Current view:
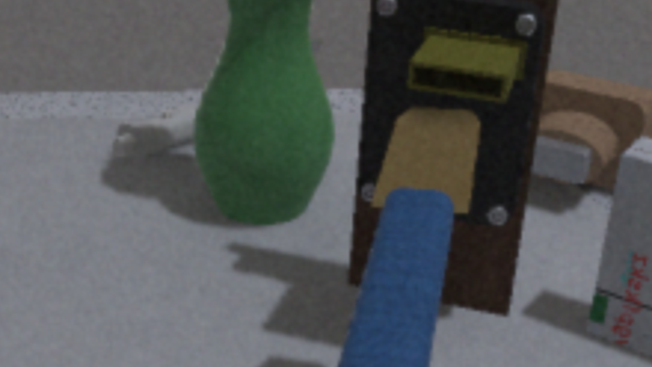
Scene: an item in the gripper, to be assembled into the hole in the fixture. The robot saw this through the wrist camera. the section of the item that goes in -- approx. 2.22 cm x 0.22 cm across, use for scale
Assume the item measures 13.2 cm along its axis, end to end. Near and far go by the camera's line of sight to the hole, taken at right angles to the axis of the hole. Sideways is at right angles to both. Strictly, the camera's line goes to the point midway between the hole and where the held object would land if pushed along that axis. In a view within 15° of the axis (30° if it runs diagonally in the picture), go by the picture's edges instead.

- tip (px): (441, 110)
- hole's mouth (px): (457, 81)
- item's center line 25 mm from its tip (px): (431, 155)
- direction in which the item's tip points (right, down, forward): [0.17, -0.49, 0.86]
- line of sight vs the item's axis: 27°
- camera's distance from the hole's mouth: 26.4 cm
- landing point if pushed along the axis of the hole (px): (448, 99)

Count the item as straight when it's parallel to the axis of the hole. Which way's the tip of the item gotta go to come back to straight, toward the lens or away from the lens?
Away

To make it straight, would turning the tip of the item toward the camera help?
No

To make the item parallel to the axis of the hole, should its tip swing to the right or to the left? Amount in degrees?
8° right

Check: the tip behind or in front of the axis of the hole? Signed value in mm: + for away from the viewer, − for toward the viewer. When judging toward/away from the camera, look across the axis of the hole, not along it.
5.9

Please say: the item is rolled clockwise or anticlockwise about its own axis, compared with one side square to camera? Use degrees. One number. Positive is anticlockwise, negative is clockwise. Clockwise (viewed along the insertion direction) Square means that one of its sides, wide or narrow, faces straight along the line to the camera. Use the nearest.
11

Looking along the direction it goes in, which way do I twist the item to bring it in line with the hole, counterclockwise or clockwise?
Twist it 5° clockwise.
